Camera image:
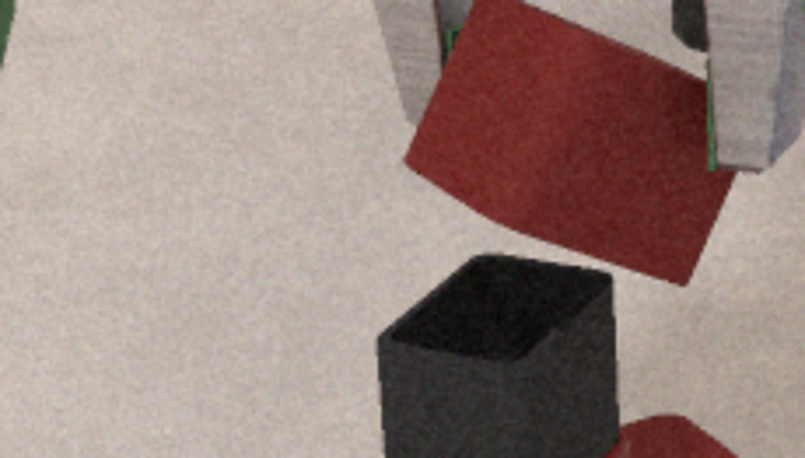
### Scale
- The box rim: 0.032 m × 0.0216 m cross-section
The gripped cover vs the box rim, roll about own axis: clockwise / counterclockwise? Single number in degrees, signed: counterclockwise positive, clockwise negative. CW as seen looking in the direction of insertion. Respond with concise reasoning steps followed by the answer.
Across its bottom, its midline runs from (440, 189) to (641, 257)
Matched to the box rim, that would run from (493, 219) to (591, 229)
So it's rolled about 29° clockwise
So: -29

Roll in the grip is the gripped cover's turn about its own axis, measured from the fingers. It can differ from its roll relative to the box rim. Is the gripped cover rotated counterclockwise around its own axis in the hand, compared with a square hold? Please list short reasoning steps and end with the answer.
Across its bottom, its midline runs from (440, 189) to (641, 257)
Square in the fingers, that would run from (484, 214) to (598, 233)
So it's rolled about 25° clockwise
So: No

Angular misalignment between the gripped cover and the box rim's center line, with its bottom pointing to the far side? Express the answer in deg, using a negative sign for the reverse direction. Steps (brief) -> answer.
If it were straight, the gripped cover would be seen about 67° from end-on
It's seen about 83° from end-on
Its tail end leans 83 - 67 = 16° to the far side, so its bottom points to the near side
So: -16

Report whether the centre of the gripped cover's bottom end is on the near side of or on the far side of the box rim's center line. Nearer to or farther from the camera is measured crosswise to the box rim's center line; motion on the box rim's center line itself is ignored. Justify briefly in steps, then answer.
Bottom at (545, 224), box rim at (497, 307)
Gap along the axis ≈ 12.9 mm
Pushed straight on, it lands at (549, 316)
Its miss has a component of 11.0 px to the near side
Scale that way ≈ 3.29 px/mm
Offset = 11.0 / 3.29 = 3.3 mm
So: Near side

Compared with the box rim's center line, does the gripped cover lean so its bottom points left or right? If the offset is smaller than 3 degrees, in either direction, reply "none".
Left

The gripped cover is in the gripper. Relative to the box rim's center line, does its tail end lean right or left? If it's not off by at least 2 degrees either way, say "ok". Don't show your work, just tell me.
Right

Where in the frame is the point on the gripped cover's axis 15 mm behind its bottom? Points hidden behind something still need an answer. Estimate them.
(591, 118)

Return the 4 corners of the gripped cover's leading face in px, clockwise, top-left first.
(387, 155), (585, 222), (703, 294), (498, 226)

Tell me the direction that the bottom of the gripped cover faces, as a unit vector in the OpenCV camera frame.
[-0.40, 0.92, 0.01]

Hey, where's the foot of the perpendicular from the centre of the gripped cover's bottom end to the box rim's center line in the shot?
(492, 216)
